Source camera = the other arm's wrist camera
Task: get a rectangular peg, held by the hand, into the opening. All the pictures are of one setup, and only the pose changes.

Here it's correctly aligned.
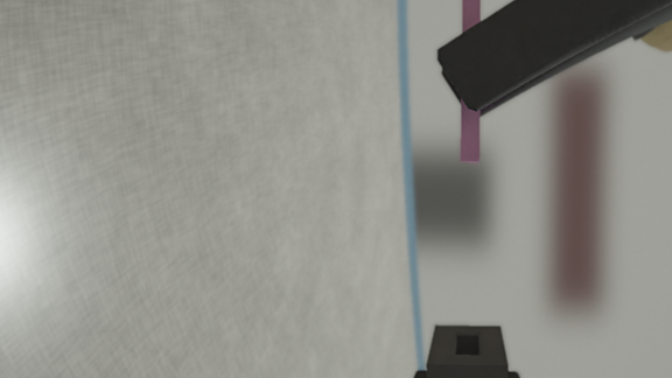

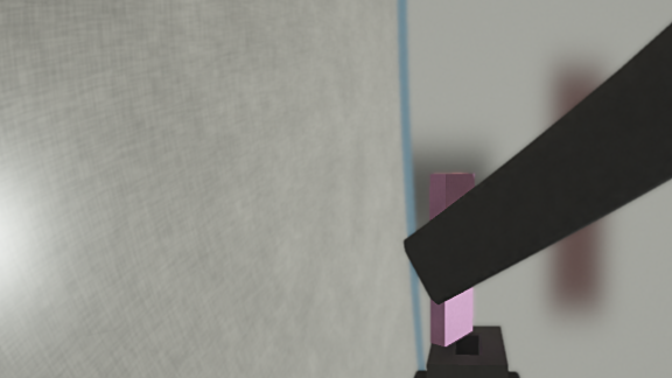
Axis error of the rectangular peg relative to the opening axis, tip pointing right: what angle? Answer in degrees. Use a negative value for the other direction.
0
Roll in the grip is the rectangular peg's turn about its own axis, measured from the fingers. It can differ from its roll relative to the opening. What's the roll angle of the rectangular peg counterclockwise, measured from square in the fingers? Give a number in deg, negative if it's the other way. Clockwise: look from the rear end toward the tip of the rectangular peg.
-8
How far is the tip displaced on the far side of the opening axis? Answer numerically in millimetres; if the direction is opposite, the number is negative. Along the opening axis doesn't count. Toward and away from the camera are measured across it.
-2
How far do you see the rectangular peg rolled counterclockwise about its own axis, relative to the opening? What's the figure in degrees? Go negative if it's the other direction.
-31
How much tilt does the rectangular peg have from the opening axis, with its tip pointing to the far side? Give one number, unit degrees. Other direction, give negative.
1
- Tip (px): [452, 336]
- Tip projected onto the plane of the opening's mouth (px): [452, 346]
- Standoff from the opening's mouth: 3 mm

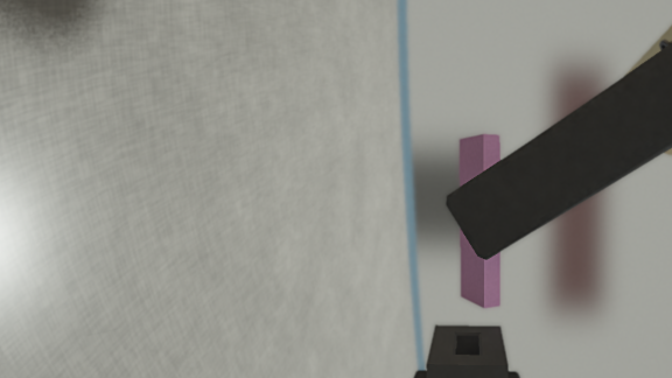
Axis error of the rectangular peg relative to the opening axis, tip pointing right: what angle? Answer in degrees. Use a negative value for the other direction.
1
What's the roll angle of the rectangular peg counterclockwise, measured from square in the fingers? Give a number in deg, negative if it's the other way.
27
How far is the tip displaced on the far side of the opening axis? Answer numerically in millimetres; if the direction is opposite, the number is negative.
-1
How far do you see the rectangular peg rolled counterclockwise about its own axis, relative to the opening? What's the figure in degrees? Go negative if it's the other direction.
28
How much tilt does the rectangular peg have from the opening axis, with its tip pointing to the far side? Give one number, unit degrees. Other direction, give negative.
-2
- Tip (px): [479, 301]
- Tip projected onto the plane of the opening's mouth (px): [478, 344]
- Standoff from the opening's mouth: 11 mm

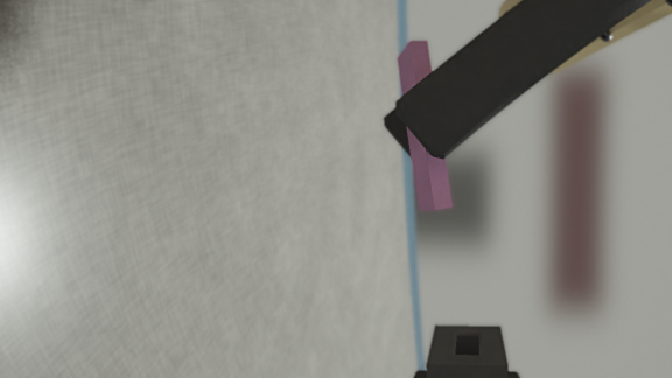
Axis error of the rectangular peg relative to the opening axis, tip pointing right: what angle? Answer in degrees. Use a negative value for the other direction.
9
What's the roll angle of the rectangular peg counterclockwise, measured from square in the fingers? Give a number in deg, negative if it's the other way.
3
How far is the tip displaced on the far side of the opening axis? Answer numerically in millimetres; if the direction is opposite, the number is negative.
0
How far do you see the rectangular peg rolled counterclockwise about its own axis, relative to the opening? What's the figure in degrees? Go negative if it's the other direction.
24
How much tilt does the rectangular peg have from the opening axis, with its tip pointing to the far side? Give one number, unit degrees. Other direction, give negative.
-3
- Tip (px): [435, 209]
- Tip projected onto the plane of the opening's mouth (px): [435, 342]
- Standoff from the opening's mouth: 33 mm
